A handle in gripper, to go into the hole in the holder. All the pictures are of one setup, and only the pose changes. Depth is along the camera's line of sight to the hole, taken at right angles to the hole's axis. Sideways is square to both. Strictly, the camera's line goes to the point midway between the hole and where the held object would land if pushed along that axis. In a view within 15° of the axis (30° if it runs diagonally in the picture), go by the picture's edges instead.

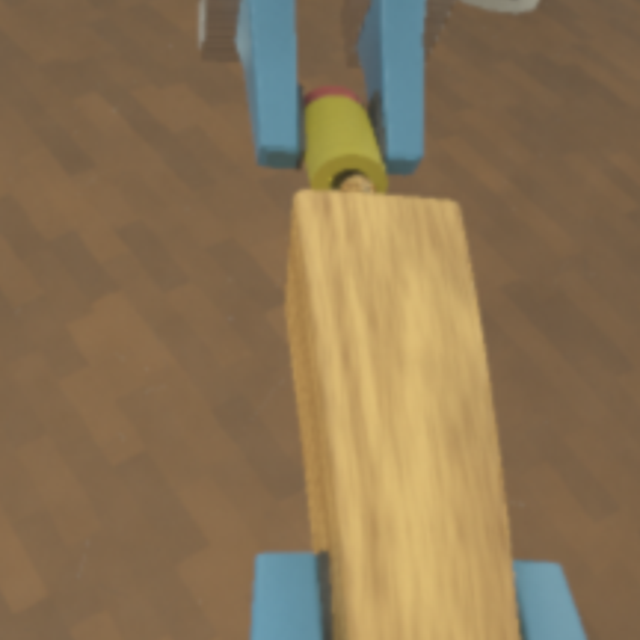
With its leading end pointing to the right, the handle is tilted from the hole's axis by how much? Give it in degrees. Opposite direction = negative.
+3

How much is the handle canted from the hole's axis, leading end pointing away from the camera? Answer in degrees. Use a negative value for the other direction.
+2

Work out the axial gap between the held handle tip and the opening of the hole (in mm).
1.6 mm

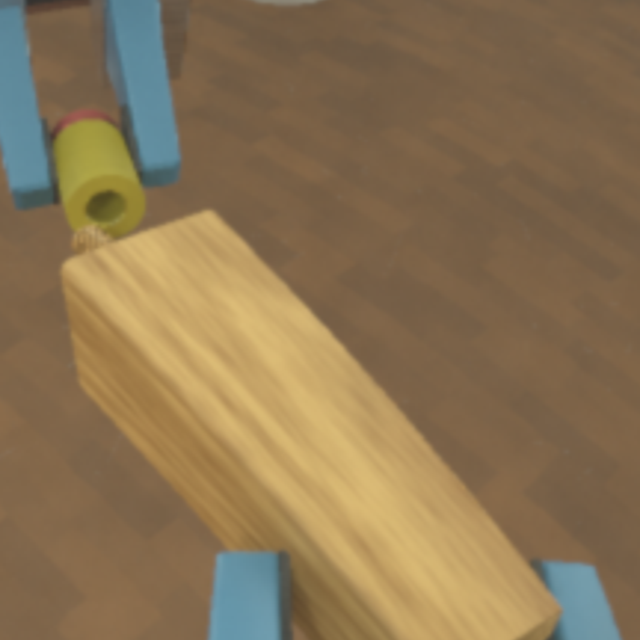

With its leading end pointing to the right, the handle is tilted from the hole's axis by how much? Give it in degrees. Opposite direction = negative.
-17

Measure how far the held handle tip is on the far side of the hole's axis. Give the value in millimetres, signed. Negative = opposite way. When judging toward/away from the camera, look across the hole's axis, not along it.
+2.3

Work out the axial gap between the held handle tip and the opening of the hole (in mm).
4.3 mm

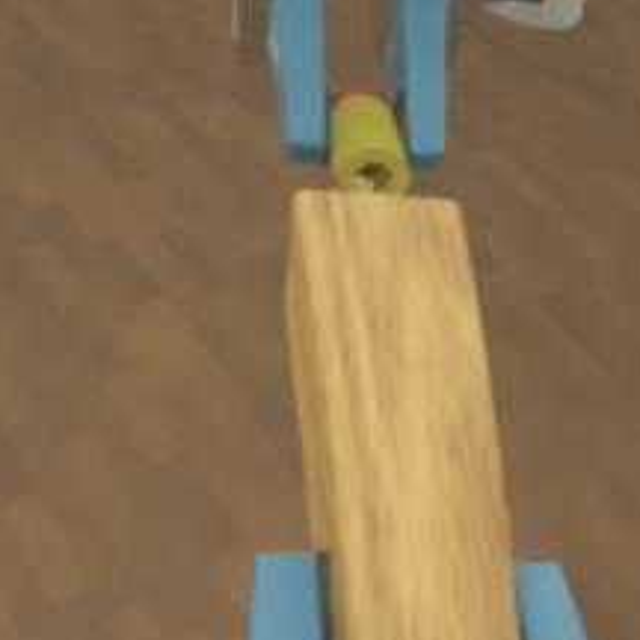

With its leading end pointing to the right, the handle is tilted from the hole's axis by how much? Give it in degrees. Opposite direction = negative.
+1

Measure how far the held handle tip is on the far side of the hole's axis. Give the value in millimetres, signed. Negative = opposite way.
-3.5

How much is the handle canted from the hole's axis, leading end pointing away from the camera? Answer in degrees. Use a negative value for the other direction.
0

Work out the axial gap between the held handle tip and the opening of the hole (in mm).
7.9 mm

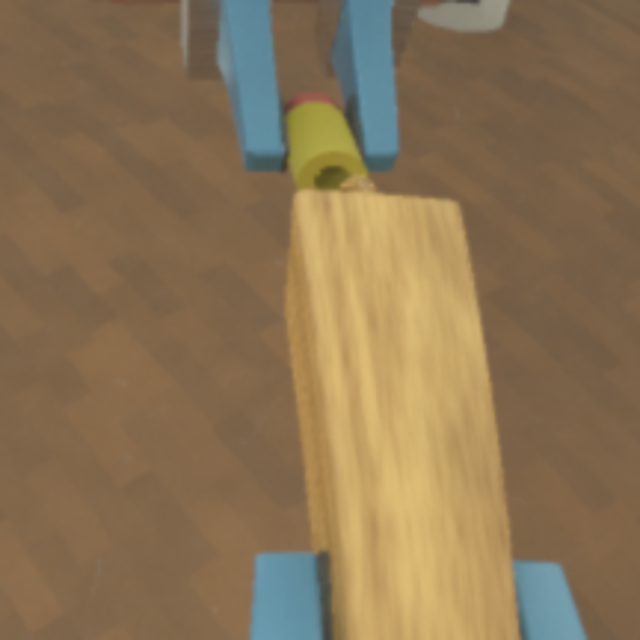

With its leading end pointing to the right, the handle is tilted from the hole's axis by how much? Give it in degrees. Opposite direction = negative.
+6

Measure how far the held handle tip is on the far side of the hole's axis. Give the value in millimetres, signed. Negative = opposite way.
-4.6

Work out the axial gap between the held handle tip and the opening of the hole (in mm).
12.0 mm

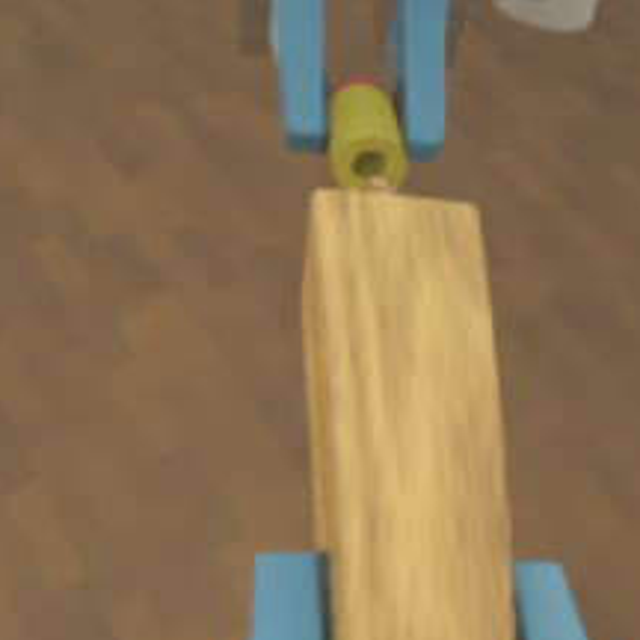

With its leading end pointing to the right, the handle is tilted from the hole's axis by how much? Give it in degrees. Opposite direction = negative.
+3

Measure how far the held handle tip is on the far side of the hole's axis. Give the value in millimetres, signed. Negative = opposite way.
-1.3

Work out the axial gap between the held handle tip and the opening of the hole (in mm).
10.2 mm
